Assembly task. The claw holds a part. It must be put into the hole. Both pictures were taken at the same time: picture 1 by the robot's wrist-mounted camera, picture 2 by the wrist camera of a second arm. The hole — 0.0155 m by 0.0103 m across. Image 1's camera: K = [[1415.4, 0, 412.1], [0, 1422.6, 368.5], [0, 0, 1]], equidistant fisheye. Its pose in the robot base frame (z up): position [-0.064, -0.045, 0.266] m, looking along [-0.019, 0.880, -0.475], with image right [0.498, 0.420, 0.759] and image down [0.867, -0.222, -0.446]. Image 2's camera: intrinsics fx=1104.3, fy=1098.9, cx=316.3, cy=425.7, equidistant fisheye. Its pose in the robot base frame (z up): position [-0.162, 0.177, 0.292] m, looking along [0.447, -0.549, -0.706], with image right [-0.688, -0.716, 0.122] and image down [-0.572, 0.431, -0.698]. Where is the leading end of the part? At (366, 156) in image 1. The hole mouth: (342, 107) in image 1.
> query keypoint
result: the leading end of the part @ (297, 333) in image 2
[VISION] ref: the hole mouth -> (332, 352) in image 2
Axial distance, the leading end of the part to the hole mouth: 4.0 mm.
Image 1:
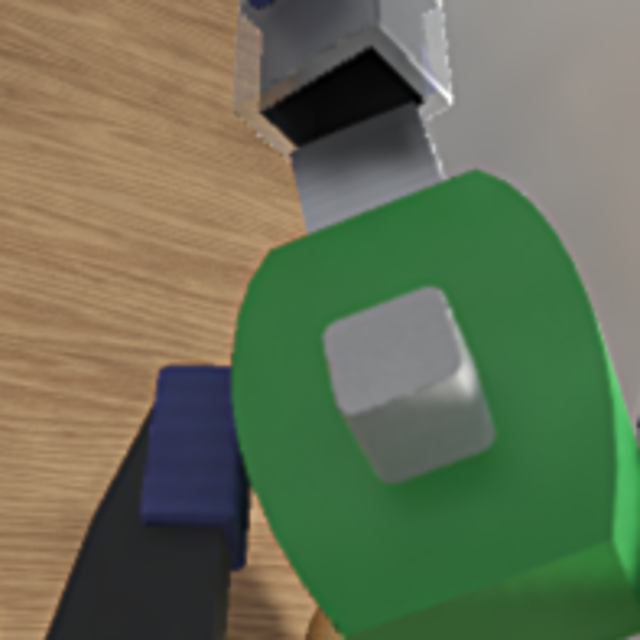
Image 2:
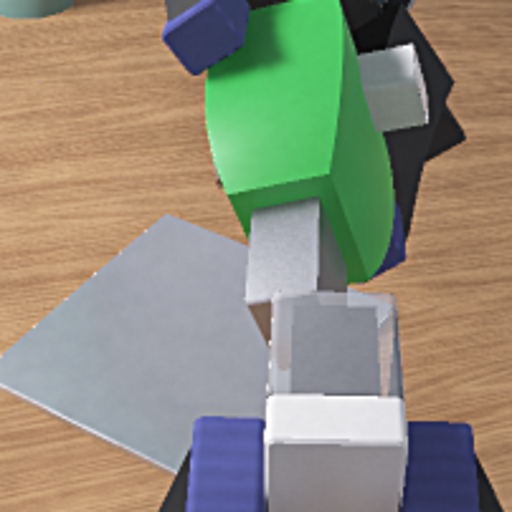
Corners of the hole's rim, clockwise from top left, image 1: (258, 112), (371, 44), (426, 102), (315, 165)
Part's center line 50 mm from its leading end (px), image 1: (465, 504)
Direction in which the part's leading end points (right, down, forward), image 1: [-0.19, -0.70, 0.69]
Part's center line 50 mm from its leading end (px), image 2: (306, 99)
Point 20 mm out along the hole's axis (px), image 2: (331, 261)
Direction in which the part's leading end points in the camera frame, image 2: [-0.02, 0.82, -0.58]
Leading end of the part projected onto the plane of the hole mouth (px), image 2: (296, 353)
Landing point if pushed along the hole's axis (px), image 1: (364, 132)

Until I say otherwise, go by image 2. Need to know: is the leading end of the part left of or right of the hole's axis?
Left

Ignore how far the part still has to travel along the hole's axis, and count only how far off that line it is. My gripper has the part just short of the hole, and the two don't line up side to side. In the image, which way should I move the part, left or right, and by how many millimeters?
Right, 5 mm

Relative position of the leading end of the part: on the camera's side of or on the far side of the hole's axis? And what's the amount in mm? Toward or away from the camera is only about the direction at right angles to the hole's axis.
0 mm

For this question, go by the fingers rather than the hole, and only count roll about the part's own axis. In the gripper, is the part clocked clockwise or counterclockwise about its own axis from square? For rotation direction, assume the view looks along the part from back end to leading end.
Counterclockwise

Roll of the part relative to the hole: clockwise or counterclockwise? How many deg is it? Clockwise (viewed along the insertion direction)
Clockwise, 17°

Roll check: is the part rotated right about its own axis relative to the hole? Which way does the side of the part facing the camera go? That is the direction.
No

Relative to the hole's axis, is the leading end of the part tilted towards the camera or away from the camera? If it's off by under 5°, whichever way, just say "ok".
Away

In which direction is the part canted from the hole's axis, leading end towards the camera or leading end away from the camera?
Away
